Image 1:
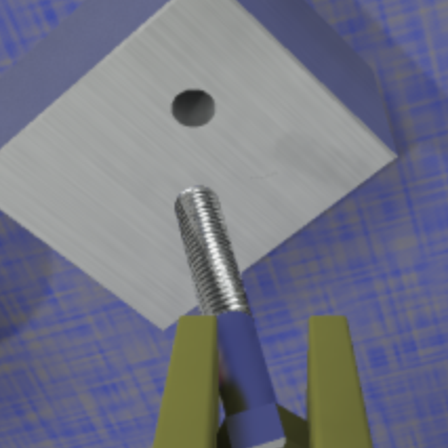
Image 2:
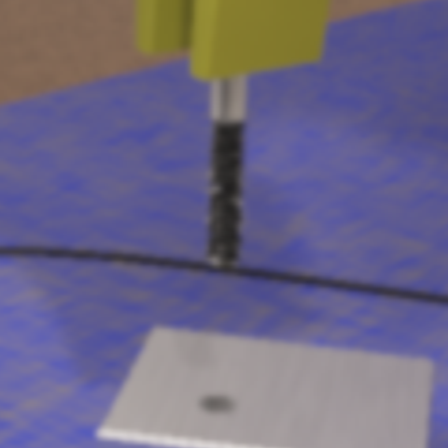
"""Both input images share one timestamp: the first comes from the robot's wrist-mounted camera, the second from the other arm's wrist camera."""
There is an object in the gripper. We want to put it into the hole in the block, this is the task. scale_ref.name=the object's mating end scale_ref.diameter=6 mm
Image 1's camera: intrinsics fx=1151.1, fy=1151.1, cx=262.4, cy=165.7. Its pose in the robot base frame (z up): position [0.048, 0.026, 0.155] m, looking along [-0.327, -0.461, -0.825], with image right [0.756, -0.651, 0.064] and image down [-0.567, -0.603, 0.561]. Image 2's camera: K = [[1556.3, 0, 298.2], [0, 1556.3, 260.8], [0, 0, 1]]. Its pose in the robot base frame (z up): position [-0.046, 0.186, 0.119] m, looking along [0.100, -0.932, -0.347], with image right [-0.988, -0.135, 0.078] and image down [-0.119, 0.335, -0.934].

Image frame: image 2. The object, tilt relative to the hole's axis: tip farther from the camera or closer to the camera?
closer

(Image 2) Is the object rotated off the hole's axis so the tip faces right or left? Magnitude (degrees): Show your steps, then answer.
Tip at [223, 261]
20 mm back along its center line: [227, 134]
If it were straight, that would be at [231, 139]
The difference has a component of 3.6 px left
At about 6.53 px/mm, that's 3.6 / 6.53 = 0.6 mm
Its tail end leans asin(0.6 / 20) = 2° that way, so its tip points right
=> right, 2 deg

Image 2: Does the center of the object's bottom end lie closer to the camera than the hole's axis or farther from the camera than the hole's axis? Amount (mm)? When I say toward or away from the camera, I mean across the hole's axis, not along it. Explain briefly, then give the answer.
Image 2: tip at [223, 261], hole at [217, 404]
Image 1: tip at [196, 202], hole at [193, 108]
Let g be the gap along the axis, d the offset away from image 2's camera, and s the offset to the right in image 2
s ≈ -0.6 mm
In image 2 it looks 22.2 mm out along the axis: 0.9 g + 0.43 d = 22.2
In image 1 it looks 0.0 mm across the axis (right is positive): 0.77 d - 0.64 s = 0.0
Solving: g = 24.9 mm, d = -0.5 mm
=> closer, 0.5 mm

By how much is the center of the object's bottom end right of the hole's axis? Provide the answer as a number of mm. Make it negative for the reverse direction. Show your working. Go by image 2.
Tip at [223, 261], hole at [217, 404]
Gap along the axis ≈ 24.9 mm
Pushed straight in, it lands at [213, 405]
Its miss has a component of 3.7 px left
Scale that way ≈ 6.17 px/mm
Offset = 3.7 / 6.17 = 0.6 mm
=> -0.6
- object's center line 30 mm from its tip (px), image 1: [243, 378]
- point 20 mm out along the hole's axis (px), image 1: [195, 185]
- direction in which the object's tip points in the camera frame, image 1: [-0.22, -0.62, 0.75]
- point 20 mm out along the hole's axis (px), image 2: [225, 289]
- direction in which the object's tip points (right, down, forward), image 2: [-0.05, 0.98, 0.18]
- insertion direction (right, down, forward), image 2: [-0.08, 0.93, 0.35]
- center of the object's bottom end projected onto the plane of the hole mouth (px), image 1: [193, 103]
